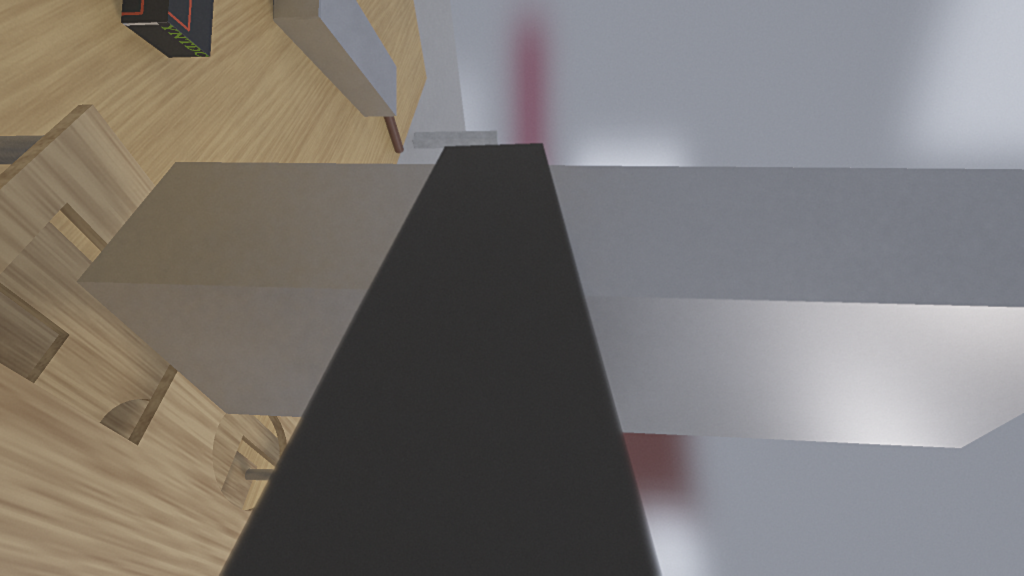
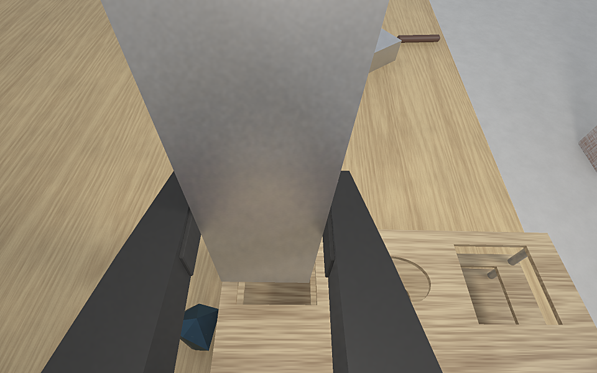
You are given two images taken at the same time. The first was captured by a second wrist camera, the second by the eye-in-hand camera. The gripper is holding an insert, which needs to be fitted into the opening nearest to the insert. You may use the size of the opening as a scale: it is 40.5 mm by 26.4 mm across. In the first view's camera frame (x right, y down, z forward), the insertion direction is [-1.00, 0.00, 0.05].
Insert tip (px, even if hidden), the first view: (198, 298)
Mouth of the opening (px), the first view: (105, 333)
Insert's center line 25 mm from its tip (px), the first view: (333, 302)
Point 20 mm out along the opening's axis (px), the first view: (209, 334)
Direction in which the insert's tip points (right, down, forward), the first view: [-1.00, -0.03, 0.07]
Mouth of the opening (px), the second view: (277, 278)
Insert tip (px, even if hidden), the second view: (267, 256)
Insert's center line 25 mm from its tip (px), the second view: (265, 233)
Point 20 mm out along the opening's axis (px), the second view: (277, 263)
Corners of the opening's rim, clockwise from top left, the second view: (240, 254), (315, 255), (317, 305), (235, 304)
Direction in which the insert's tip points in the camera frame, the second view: [-0.06, 0.56, 0.82]
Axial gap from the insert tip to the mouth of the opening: 19 mm
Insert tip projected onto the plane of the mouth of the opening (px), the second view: (267, 270)
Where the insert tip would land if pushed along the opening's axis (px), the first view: (98, 298)
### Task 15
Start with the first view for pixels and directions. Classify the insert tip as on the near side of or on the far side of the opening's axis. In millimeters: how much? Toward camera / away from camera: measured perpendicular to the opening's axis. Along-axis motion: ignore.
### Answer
2 mm to the near side
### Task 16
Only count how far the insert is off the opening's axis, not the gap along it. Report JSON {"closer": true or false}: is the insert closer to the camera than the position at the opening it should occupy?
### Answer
{"closer": true}
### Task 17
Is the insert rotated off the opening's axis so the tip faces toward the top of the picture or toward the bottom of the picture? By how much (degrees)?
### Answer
2° up
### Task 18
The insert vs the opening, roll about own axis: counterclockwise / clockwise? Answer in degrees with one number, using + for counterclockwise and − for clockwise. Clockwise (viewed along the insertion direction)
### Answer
0
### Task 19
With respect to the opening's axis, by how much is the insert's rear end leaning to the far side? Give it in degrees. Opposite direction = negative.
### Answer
-1
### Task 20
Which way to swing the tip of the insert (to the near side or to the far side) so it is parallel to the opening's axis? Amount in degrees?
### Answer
1° to the near side
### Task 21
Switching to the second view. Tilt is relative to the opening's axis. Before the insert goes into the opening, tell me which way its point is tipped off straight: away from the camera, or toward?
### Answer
Away
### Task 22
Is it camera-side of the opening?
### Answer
No.
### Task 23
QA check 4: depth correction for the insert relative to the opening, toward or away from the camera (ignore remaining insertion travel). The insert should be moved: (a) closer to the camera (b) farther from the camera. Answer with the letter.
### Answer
a
